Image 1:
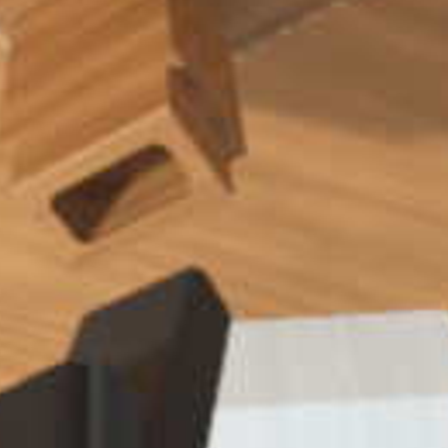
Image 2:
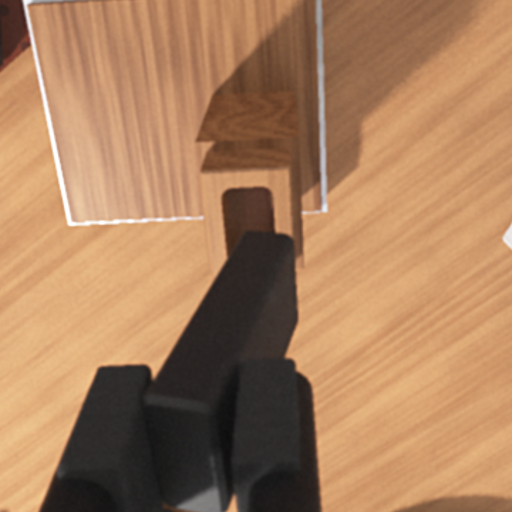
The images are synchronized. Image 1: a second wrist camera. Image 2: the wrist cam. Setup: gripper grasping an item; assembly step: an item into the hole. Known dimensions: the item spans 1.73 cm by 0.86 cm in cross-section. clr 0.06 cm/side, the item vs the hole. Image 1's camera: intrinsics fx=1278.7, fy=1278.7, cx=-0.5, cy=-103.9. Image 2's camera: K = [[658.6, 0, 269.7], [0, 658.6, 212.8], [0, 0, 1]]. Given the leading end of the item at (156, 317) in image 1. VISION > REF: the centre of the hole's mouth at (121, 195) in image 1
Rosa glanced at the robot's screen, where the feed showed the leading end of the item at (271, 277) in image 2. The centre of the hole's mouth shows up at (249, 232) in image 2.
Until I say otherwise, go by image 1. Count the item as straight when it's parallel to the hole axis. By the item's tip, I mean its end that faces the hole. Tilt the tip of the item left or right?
Left
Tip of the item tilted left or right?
Right
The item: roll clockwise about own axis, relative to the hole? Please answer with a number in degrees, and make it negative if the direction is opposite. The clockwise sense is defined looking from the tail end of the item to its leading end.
0
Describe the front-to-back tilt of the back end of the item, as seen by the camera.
Leaning toward the camera
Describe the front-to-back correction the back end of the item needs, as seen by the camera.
Leaning away from the camera
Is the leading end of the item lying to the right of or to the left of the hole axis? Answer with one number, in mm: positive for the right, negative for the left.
3.9
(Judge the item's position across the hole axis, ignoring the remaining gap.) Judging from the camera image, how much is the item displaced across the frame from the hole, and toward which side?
3.9 mm toward the right
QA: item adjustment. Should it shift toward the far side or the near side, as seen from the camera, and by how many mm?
Near side, 2.7 mm
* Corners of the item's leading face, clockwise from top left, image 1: (84, 317), (198, 266), (230, 317), (115, 367)
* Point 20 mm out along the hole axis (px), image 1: (122, 295)
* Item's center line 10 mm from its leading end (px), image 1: (142, 363)
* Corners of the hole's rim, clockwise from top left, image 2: (219, 188), (272, 185), (278, 274), (228, 276)
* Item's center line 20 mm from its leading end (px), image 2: (232, 359)
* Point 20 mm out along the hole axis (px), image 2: (245, 287)
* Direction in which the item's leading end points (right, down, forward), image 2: [0.26, -0.46, 0.85]
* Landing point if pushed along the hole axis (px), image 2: (272, 221)
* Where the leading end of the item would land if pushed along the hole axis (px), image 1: (151, 211)
